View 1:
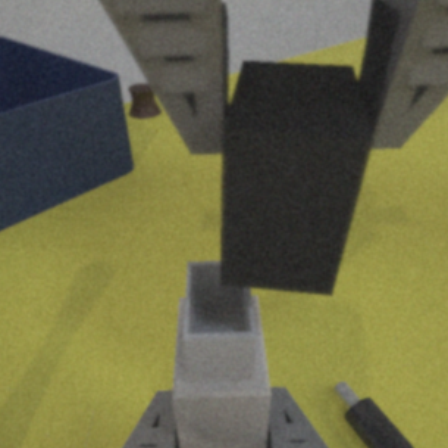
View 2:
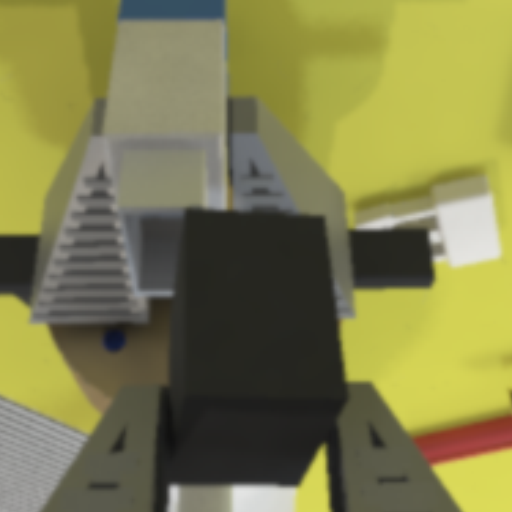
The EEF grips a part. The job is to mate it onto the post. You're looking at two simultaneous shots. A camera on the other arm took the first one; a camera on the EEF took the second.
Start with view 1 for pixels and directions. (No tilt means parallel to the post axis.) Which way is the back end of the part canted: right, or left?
It's canted right.
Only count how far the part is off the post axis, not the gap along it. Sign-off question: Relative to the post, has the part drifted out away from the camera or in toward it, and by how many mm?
Out away from the camera, 6.3 mm
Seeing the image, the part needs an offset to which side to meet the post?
The left
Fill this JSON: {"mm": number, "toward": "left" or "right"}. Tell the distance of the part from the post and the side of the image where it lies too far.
{"mm": 10.0, "toward": "right"}
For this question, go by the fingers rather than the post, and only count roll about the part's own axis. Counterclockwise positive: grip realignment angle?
+9°
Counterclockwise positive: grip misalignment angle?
-9°
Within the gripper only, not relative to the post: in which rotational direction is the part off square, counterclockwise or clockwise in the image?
Clockwise
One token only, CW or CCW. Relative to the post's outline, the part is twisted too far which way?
CW
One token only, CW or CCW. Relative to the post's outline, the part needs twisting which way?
CCW
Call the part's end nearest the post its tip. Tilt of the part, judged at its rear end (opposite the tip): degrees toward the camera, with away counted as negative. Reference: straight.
3°
